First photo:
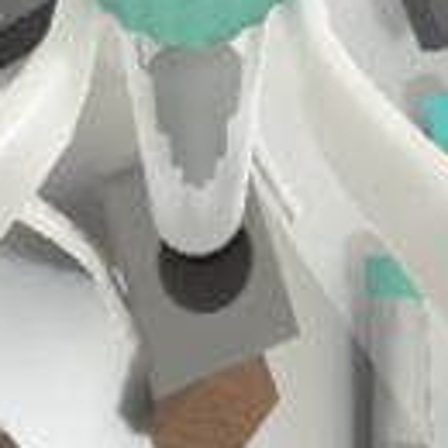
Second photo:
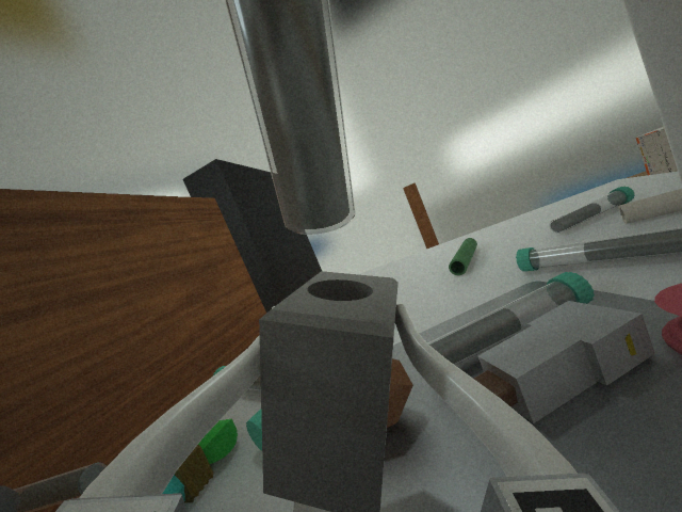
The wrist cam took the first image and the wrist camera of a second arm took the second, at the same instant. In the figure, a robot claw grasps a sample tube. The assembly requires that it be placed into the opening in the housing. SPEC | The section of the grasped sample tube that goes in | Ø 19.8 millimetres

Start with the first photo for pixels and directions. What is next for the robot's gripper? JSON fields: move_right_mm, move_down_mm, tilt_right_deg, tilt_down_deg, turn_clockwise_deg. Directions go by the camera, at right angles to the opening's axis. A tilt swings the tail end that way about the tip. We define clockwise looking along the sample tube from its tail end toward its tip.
{"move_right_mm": 2.2, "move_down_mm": 14.7, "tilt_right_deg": 1, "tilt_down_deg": 20, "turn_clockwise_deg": 0}
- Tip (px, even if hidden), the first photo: x=198, y=203
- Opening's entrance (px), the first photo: x=205, y=258
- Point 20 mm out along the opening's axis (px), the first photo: x=206, y=276
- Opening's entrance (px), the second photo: x=340, y=289
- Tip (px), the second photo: x=320, y=220
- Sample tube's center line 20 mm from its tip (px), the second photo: x=306, y=144
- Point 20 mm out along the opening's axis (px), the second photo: x=342, y=232
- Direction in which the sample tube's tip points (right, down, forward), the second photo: [0.12, 0.87, 0.47]
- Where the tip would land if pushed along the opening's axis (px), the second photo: x=319, y=302
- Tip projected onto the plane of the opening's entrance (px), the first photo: x=198, y=190
